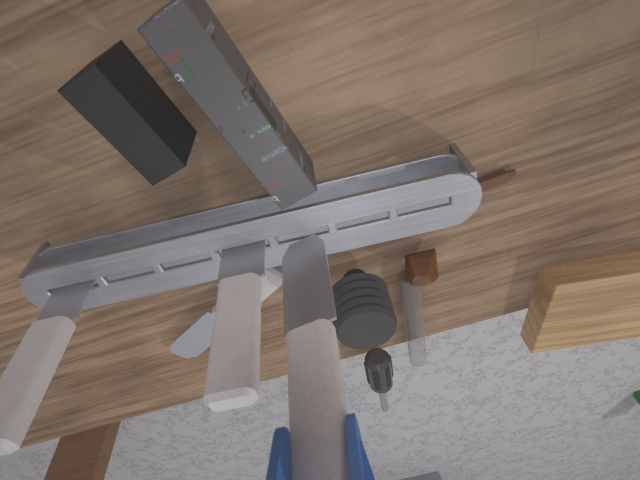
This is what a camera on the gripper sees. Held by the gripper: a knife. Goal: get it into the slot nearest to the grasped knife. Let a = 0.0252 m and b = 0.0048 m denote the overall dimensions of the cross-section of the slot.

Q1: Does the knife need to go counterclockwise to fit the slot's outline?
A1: No
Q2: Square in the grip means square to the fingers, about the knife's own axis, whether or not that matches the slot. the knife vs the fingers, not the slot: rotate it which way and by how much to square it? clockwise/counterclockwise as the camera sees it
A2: clockwise, 14°
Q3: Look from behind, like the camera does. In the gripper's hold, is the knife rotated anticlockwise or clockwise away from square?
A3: It's rotated anticlockwise by 14 degrees.
